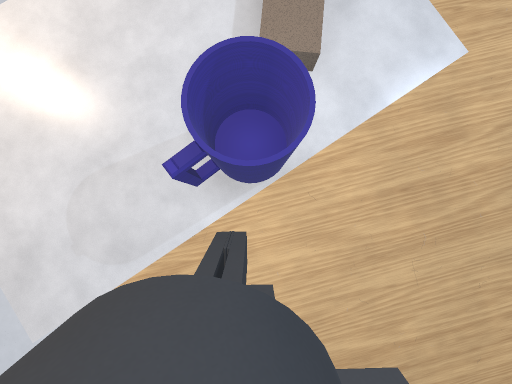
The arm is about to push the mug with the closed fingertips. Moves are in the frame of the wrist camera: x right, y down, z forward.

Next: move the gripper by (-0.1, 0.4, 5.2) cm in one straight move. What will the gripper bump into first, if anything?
Nothing
